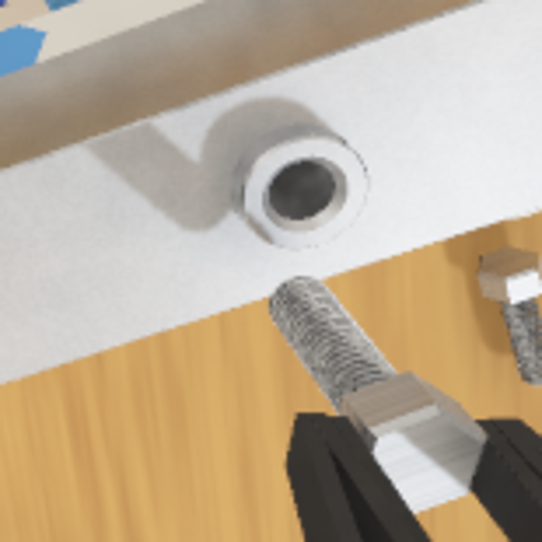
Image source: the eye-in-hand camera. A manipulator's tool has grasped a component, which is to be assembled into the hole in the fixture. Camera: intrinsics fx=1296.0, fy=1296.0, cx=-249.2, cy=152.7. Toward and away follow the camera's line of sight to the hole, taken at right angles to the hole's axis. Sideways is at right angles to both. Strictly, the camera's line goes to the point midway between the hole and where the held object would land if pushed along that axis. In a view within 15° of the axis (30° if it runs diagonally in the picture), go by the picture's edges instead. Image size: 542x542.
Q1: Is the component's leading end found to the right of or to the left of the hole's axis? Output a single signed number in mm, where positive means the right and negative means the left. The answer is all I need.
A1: -8.8
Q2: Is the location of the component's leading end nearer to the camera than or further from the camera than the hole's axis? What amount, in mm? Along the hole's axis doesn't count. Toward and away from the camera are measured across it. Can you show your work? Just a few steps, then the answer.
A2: Tip at (297, 301), hole at (305, 194)
Gap along the axis ≈ 4.7 mm
Pushed straight in, it lands at (284, 283)
Its miss has a component of 63.3 px further from the camera
Scale that way ≈ 6.65 px/mm
Offset = 63.3 / 6.65 = 9.5 mm
=> 9.5 mm further
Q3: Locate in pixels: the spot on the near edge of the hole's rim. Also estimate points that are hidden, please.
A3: (287, 172)
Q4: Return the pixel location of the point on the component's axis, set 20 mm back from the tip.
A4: (362, 387)
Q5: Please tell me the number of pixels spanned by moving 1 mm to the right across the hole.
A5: 8.2
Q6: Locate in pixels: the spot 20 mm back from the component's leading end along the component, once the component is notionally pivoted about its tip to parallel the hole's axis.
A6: (361, 389)
